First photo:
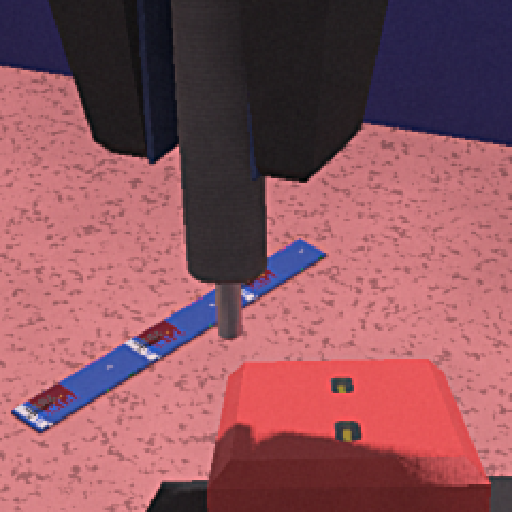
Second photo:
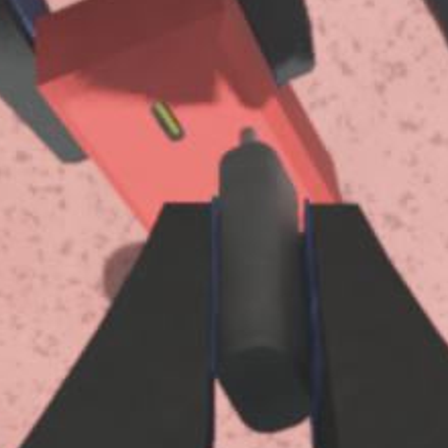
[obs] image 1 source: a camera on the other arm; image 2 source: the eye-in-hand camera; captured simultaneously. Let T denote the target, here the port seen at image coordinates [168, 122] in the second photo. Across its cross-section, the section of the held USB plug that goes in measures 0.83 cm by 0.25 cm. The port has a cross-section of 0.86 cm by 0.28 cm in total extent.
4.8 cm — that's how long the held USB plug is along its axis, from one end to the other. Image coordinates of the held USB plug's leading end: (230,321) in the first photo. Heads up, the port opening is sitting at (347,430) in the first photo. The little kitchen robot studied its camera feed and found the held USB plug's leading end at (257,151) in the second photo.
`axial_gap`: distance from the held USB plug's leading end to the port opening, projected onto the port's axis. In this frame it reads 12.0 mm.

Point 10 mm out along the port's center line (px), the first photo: (347,337)
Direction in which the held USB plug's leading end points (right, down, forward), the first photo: [0.03, 0.81, 0.59]
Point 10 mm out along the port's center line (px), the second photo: (174,175)
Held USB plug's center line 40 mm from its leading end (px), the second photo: (262,344)
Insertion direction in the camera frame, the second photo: [-0.09, -0.77, 0.63]
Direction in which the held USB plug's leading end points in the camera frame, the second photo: [0.04, -0.58, 0.81]
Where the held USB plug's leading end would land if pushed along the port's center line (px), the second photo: (245,87)
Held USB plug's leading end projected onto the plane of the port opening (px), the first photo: (233,434)

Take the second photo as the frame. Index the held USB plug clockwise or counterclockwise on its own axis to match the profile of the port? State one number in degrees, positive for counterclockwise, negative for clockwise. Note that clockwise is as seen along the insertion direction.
-1

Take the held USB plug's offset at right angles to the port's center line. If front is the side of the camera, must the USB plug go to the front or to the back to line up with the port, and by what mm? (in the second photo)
To the back, 4.4 mm.

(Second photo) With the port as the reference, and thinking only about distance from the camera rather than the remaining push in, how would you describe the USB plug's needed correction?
Further from the camera

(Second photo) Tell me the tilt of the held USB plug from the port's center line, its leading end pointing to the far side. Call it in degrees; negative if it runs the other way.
16

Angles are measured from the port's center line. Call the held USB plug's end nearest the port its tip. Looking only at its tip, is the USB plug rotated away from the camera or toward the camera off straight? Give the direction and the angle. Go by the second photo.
Away from the camera, 16°

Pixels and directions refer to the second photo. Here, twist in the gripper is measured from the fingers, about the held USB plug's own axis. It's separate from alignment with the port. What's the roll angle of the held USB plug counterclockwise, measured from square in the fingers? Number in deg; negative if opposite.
25

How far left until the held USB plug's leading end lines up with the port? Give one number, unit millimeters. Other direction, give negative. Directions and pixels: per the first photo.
-12.0

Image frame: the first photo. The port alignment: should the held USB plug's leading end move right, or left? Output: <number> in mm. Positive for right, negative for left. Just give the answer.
12.0
